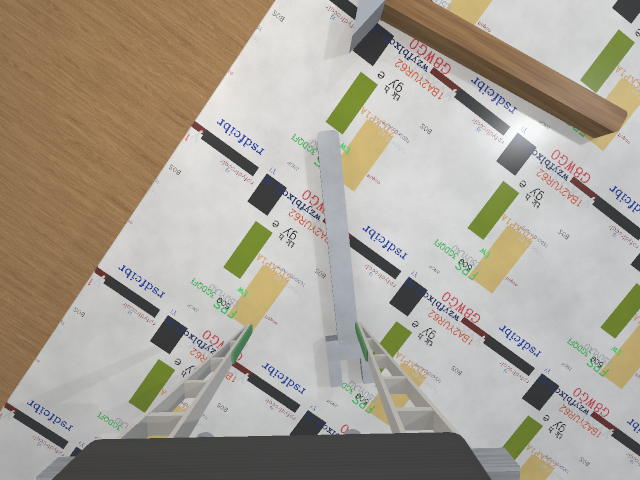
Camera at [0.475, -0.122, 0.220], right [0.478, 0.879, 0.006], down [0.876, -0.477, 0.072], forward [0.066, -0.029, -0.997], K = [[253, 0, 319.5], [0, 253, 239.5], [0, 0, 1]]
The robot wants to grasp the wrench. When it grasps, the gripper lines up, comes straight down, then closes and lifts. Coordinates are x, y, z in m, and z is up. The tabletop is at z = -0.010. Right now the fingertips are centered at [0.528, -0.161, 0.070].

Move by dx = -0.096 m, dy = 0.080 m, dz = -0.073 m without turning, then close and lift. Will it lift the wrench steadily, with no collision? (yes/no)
no
